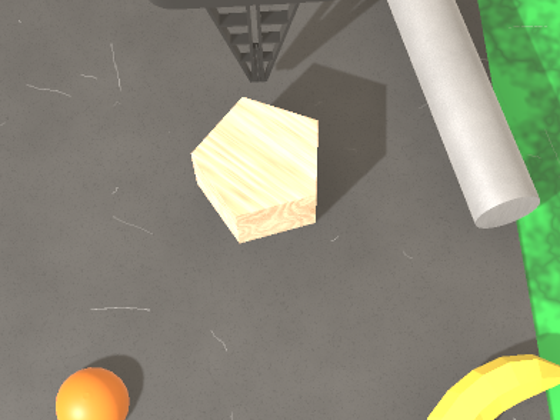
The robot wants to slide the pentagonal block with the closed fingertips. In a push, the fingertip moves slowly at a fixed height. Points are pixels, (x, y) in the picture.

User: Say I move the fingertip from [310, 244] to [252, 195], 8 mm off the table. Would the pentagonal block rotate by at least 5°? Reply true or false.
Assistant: true
